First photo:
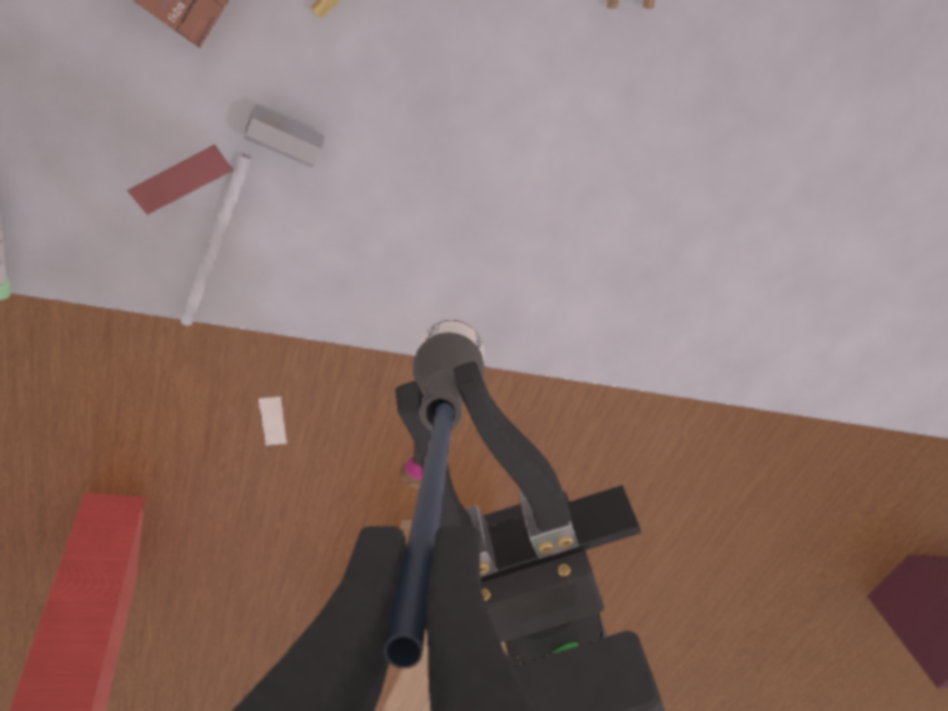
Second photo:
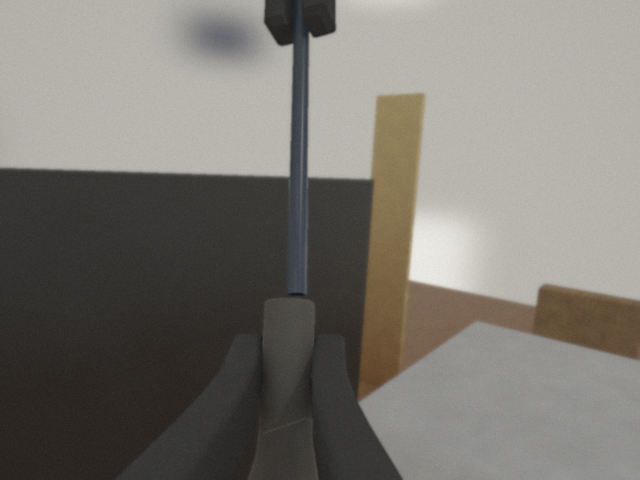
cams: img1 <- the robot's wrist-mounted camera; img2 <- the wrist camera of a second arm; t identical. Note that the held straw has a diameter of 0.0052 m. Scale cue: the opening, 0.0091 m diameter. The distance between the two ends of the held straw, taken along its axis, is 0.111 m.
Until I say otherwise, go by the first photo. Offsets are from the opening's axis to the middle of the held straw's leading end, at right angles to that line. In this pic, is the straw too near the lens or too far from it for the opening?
Too near
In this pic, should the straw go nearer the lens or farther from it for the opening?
Farther
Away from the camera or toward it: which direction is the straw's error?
Toward the camera.
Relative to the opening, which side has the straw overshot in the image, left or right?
Right
